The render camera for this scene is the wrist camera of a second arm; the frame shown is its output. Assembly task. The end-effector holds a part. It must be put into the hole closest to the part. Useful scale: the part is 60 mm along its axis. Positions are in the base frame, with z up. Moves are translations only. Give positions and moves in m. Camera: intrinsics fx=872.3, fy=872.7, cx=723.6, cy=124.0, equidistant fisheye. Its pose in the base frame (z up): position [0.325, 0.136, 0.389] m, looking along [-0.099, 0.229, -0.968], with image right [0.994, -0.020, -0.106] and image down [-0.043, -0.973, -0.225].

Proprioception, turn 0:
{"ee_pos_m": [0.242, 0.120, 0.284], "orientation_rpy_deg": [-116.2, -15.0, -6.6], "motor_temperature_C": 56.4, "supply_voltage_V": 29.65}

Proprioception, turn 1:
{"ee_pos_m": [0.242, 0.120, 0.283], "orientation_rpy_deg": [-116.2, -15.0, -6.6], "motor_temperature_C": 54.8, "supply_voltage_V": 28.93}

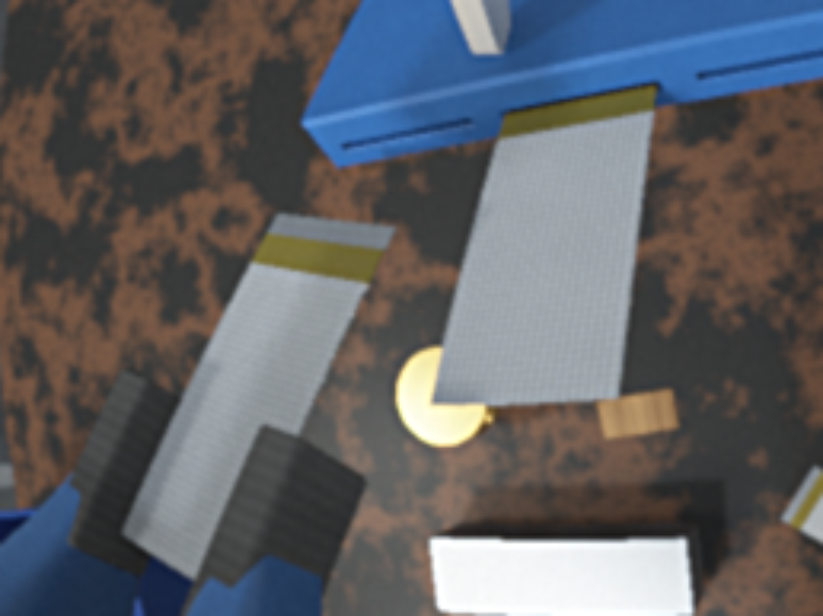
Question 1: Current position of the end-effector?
[0.242, 0.120, 0.283]
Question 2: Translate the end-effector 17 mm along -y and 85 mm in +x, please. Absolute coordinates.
[0.327, 0.103, 0.283]
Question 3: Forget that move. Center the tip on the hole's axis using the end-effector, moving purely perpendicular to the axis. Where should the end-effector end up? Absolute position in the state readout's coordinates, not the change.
[0.243, 0.115, 0.275]
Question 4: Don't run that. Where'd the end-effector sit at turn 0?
[0.242, 0.120, 0.284]
